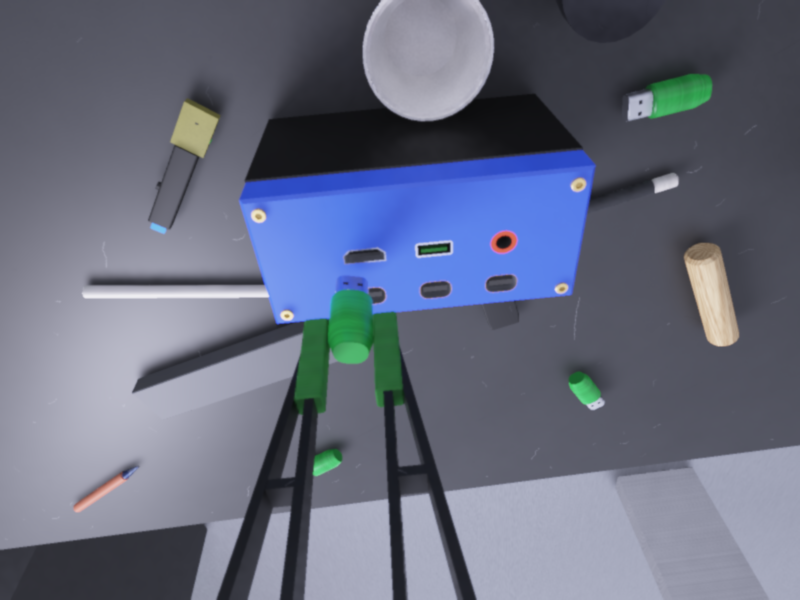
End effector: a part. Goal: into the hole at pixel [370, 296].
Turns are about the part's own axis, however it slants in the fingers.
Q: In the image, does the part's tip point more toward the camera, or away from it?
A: away
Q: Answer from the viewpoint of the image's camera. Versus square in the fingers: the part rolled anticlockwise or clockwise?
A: clockwise
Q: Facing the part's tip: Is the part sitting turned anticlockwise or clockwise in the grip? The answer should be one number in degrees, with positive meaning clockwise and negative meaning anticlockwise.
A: -13.8
